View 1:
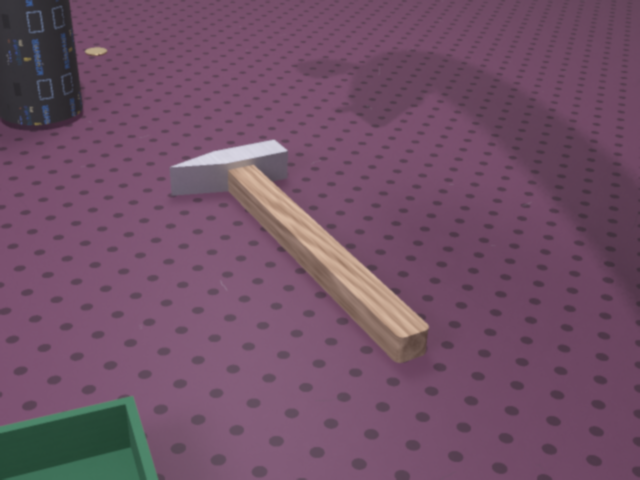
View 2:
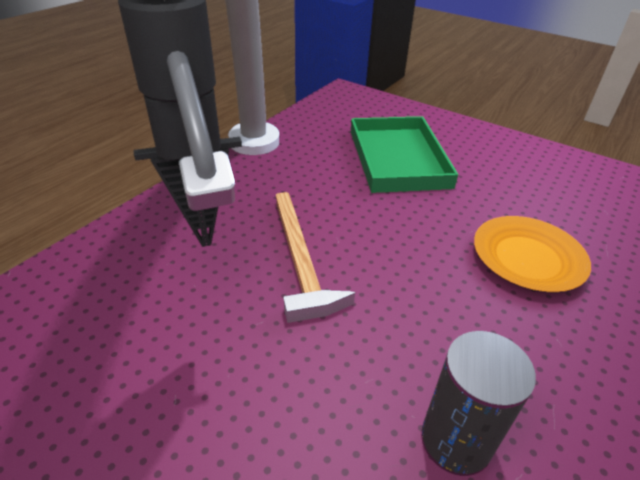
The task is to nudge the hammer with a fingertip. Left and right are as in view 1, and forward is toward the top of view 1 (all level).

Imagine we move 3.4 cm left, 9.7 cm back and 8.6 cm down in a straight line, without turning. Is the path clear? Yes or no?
Yes
